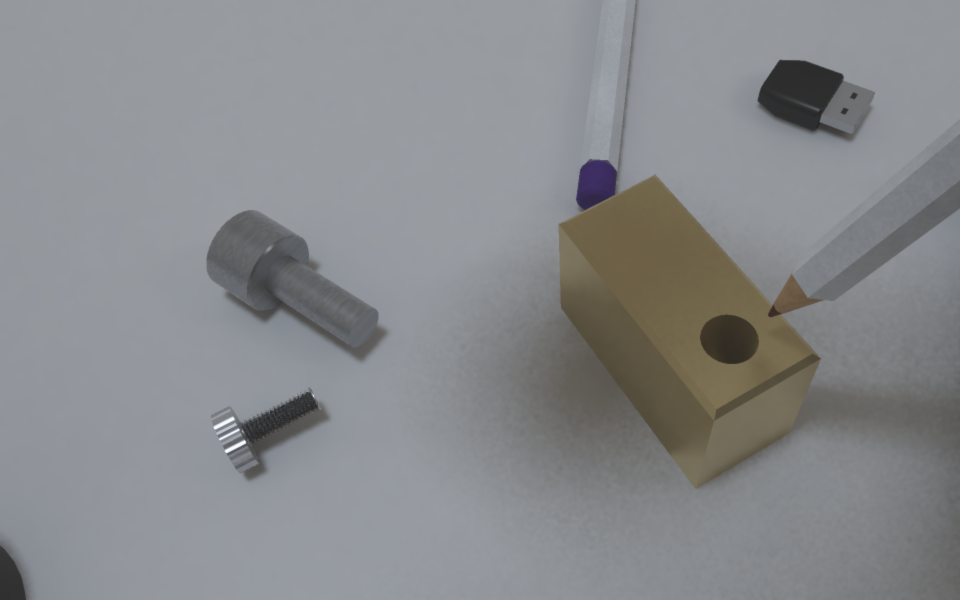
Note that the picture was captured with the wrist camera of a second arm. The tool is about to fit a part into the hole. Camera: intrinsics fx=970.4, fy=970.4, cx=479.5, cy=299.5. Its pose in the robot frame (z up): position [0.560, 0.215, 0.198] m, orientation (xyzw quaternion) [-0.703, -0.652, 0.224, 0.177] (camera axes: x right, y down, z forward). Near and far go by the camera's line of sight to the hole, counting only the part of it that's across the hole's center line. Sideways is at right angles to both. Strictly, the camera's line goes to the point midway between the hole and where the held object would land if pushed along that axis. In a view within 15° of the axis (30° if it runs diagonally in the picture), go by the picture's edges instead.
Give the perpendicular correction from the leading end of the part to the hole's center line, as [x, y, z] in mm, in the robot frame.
[0.0, -6.5, 0.0]
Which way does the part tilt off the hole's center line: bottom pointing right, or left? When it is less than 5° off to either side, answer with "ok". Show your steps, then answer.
Bottom at x=770, y=315
30 mm back along its center line: x=864, y=240
If it were straight, that would be at x=801, y=215
The difference has a component of 67.6 px right
At about 6.68 px/mm, that's 67.6 / 6.68 = 10.1 mm
Its upper end leans asin(10.1 / 30) = 20° that way, so its bottom points left
=> left
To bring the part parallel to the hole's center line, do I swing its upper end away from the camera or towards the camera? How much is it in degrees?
away, 1°
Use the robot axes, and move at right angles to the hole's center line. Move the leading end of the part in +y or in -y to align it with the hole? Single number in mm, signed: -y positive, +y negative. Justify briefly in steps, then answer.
Move right ≈ -5.9 mm, along [0.41, 0.91, 0.00]
Move away from the camera ≈ -2.6 mm, along [-0.91, 0.41, 0.00]
y: -5.9 × 0.91 + -2.6 × 0.41 = -6.4 mm
=> +6.4
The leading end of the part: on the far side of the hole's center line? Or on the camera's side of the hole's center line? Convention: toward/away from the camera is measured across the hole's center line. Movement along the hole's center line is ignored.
far side
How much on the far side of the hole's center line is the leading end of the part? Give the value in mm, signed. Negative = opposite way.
+2.6
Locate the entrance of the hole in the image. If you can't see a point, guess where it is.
x=729, y=339
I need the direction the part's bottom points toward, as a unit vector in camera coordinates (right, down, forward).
[-0.23, 0.40, 0.89]
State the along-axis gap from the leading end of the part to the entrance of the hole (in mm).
7.7 mm
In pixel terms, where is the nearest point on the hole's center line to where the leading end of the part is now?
x=734, y=317
